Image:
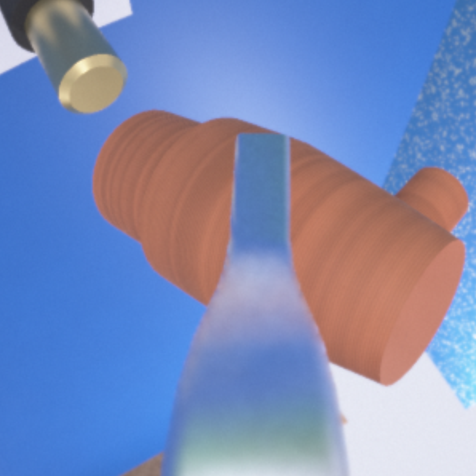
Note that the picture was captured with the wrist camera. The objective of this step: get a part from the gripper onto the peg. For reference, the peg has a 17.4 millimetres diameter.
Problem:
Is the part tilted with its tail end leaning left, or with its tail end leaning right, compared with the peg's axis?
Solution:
right

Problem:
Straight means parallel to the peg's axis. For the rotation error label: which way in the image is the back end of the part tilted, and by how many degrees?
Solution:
Right, 20°

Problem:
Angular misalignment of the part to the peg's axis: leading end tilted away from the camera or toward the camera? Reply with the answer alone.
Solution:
away

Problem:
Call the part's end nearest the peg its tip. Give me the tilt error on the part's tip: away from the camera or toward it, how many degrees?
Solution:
Away from the camera, 16°

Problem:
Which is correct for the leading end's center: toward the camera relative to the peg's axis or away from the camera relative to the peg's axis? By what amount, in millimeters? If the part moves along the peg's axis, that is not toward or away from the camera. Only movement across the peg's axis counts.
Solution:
toward, 0.1 mm
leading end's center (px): (146, 171)
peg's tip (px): (96, 89)
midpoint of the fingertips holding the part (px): (260, 224)
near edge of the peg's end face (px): (85, 71)
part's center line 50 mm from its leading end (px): (352, 275)
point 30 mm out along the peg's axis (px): (147, 173)
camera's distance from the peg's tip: 12.6 cm
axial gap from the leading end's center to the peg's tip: 29.3 mm
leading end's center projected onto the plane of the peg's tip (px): (96, 89)
